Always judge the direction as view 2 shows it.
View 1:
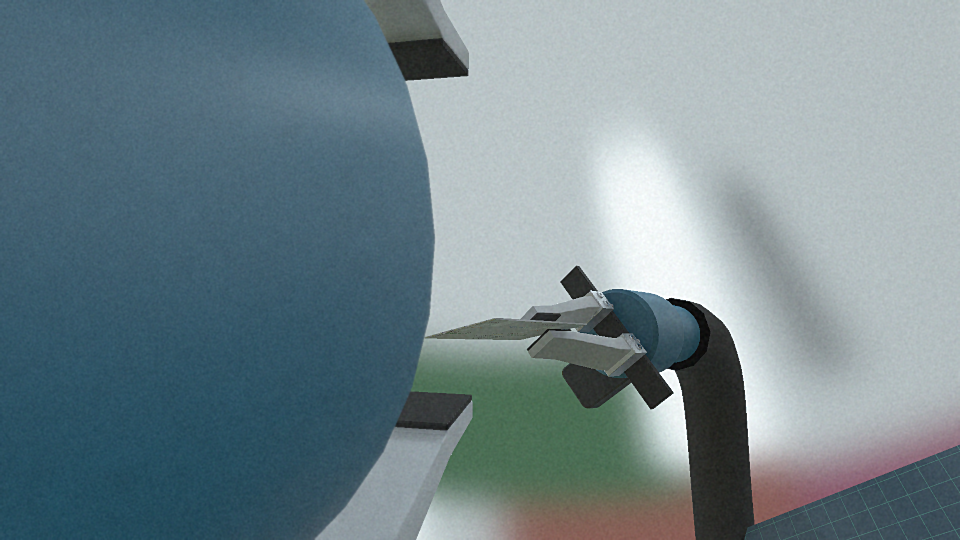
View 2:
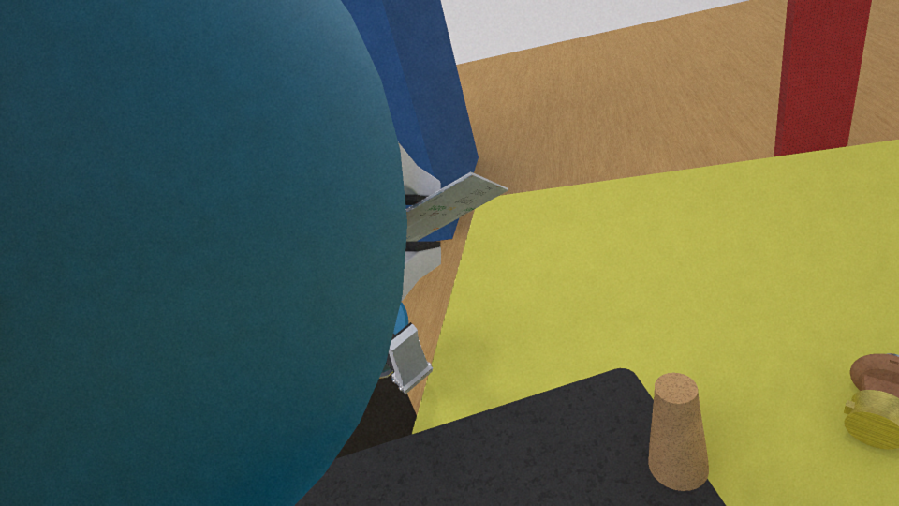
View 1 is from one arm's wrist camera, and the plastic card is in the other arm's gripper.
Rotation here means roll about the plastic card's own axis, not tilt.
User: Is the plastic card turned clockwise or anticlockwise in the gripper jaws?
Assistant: Anticlockwise
